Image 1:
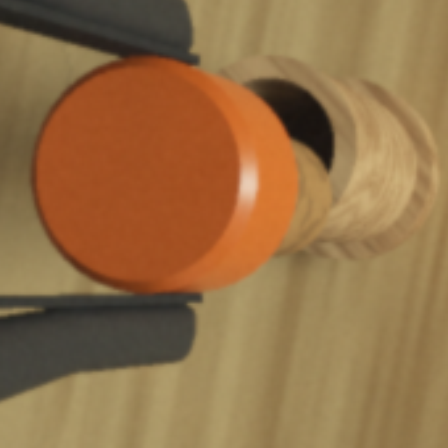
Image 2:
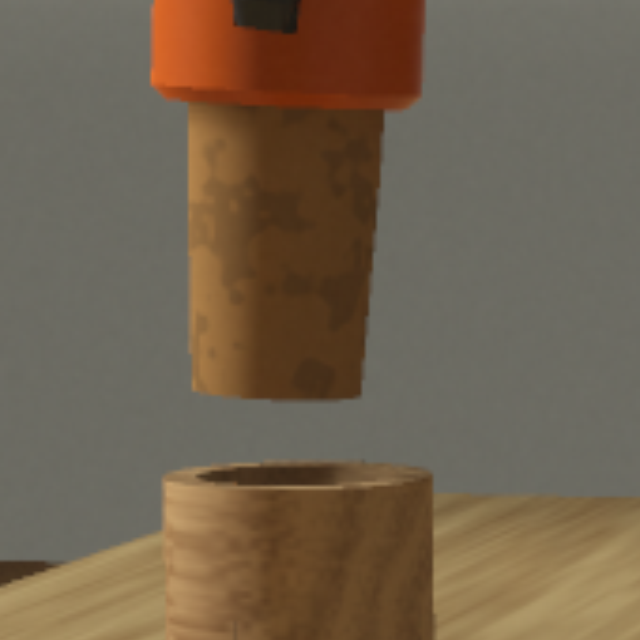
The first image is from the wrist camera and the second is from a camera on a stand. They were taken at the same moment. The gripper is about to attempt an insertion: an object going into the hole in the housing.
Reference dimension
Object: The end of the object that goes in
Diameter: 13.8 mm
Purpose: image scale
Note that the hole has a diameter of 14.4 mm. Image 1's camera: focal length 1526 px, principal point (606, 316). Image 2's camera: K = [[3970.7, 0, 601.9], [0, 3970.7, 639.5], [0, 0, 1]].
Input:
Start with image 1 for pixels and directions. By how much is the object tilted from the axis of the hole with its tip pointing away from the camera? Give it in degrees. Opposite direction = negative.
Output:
-3

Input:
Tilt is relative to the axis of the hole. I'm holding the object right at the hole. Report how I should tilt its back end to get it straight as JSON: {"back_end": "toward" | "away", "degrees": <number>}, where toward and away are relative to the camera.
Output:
{"back_end": "toward", "degrees": 3}

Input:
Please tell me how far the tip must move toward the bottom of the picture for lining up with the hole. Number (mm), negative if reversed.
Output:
-5.0

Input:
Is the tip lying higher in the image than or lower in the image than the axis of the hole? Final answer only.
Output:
lower

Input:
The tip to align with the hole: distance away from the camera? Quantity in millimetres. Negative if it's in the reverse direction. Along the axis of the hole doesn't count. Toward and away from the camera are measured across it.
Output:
+3.4

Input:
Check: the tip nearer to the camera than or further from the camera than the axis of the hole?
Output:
nearer
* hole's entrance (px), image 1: (268, 145)
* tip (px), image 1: (273, 196)
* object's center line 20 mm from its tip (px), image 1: (198, 184)
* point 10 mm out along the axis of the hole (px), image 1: (239, 136)
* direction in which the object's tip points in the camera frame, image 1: [0.12, -0.02, 0.99]
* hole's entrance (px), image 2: (297, 475)
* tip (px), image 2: (276, 392)
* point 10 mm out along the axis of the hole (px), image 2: (295, 334)
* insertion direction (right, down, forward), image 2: [0.01, 0.99, 0.15]
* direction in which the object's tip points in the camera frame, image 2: [-0.05, 0.99, 0.15]
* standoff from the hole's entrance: 5.4 mm
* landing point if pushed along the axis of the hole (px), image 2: (277, 466)
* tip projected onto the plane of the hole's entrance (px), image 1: (288, 199)
